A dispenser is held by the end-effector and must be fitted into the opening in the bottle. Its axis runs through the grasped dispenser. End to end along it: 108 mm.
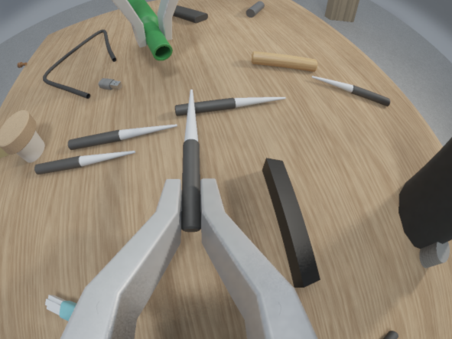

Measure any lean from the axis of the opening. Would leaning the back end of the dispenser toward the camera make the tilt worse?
Yes
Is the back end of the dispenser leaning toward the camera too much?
Yes
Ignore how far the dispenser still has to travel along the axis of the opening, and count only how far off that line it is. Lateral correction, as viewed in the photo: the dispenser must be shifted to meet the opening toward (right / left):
Left
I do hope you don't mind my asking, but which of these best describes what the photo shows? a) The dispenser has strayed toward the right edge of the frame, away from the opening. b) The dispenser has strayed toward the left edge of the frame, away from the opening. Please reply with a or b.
a
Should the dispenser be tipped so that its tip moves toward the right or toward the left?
Its tip should move toward the left.
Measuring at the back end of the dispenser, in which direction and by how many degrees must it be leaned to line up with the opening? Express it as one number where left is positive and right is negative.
-19.5°
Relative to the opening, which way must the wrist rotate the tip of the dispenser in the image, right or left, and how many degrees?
Left, 19.5 degrees
